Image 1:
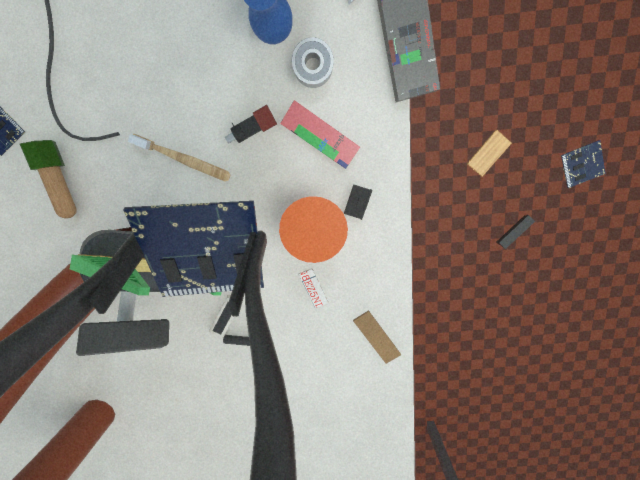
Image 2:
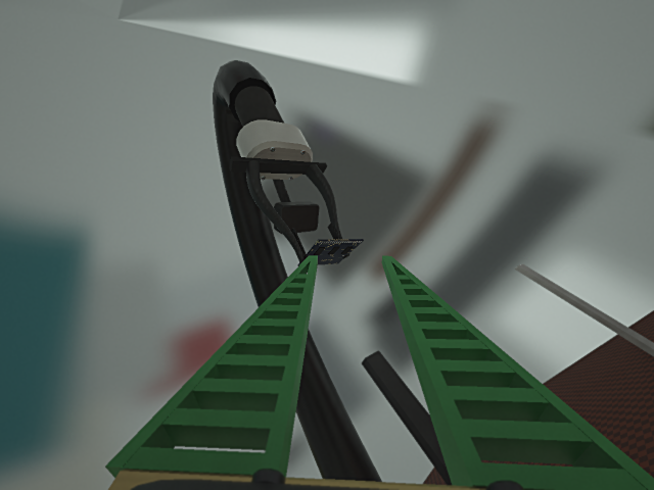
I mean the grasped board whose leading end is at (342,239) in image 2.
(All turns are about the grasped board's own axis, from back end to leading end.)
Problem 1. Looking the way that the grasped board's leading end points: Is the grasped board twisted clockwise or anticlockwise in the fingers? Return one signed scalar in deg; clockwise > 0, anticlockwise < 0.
-10
